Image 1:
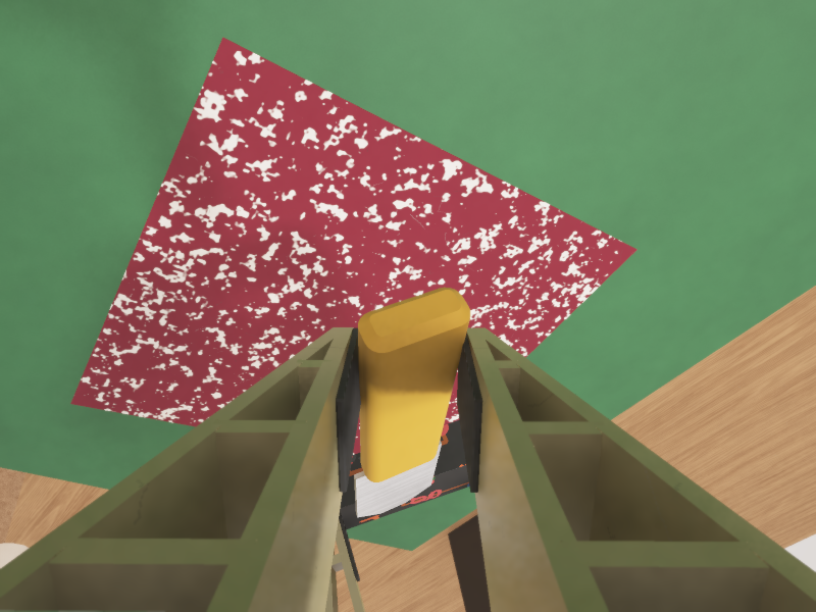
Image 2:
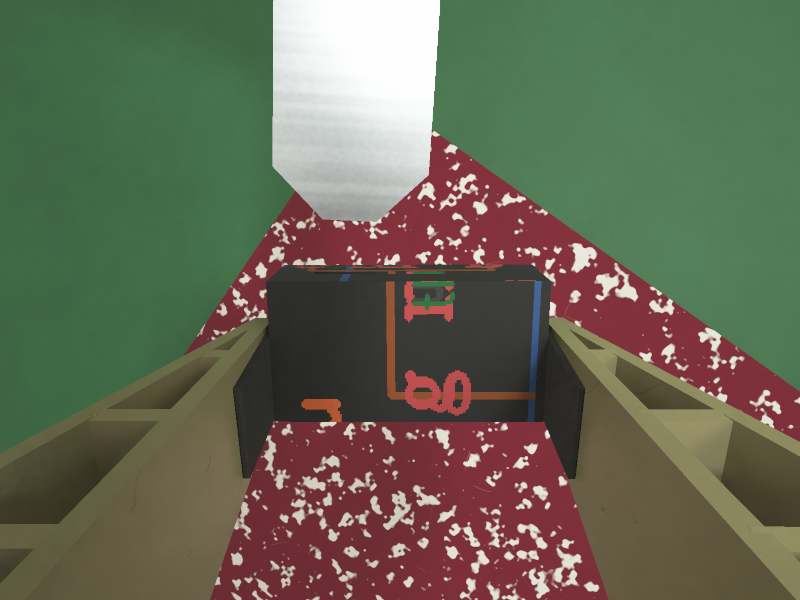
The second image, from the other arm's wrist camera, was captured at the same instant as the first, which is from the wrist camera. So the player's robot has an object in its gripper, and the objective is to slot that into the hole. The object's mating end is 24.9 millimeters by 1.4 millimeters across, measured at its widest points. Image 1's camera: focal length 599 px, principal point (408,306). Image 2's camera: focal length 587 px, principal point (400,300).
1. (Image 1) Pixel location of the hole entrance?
(389,467)
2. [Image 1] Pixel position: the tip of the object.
(393,507)
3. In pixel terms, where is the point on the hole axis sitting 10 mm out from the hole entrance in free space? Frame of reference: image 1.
(388,457)
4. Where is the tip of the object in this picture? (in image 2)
(349,220)
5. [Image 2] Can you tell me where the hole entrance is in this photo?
(379,272)
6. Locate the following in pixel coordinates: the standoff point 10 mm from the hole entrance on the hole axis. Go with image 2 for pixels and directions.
(378,221)
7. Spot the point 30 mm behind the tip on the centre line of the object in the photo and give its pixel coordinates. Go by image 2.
(356,22)
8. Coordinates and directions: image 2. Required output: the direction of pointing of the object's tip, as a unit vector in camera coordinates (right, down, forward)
[-0.06, 0.97, 0.24]
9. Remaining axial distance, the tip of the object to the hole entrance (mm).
12.1 mm
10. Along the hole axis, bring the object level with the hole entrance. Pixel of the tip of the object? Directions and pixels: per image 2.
(351,292)
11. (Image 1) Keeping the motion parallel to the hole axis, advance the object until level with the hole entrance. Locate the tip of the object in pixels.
(393,517)
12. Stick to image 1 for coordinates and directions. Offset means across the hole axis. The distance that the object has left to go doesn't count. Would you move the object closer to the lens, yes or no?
No
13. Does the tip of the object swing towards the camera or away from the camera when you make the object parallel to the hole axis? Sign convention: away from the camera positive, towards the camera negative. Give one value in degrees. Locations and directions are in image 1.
1.1
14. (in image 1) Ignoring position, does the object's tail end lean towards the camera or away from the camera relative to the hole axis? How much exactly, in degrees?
away, 1.1°
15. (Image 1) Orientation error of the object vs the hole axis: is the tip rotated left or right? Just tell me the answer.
left
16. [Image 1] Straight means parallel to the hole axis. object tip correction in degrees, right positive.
3.3
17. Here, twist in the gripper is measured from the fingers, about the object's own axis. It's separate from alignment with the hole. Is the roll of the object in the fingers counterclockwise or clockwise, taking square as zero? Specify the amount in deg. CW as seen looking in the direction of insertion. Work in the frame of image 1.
counterclockwise, 24.9°
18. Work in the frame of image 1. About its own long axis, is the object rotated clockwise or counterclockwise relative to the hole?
counterclockwise
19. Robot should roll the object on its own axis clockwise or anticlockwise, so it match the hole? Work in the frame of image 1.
clockwise
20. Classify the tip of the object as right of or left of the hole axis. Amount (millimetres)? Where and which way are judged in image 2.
left, 5.1 mm
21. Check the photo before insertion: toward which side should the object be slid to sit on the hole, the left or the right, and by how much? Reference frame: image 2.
The right, 5.1 mm
